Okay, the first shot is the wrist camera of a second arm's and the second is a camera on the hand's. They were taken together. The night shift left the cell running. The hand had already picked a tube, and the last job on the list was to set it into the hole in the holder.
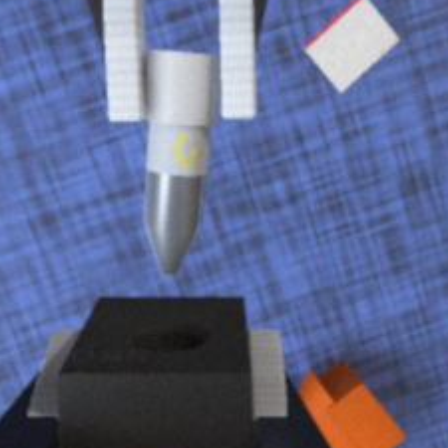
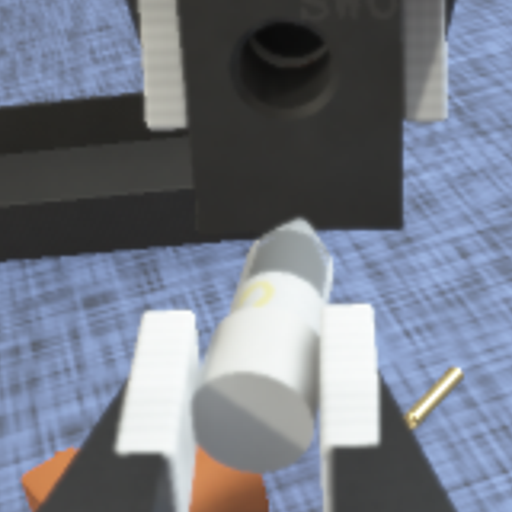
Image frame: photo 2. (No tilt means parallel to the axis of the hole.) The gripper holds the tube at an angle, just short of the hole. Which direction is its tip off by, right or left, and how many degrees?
Right, 5.0 degrees
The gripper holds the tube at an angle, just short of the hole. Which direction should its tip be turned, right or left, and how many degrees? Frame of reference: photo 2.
Left, 5.0 degrees
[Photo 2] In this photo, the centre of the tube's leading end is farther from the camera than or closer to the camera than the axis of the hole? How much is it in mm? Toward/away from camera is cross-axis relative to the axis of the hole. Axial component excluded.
23.5 mm farther
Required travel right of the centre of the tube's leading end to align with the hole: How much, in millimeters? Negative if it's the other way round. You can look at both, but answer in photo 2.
-4.4
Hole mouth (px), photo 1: (168, 336)
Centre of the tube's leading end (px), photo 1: (168, 276)
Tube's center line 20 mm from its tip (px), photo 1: (175, 185)
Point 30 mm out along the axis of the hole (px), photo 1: (165, 178)
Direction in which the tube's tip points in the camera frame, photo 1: [-0.09, 0.97, 0.23]
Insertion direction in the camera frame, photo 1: [0.00, 0.97, 0.22]
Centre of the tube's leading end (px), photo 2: (299, 228)
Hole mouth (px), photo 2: (285, 69)
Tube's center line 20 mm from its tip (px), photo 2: (281, 299)
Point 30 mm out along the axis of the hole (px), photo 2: (273, 163)
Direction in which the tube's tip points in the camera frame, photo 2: [0.11, -0.46, 0.88]
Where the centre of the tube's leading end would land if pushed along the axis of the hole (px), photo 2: (301, 210)
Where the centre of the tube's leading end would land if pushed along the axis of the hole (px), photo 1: (169, 301)
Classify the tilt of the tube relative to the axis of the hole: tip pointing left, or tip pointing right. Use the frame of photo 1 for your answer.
Left
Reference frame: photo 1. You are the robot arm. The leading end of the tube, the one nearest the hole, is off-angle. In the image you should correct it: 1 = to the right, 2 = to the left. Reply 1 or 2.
1
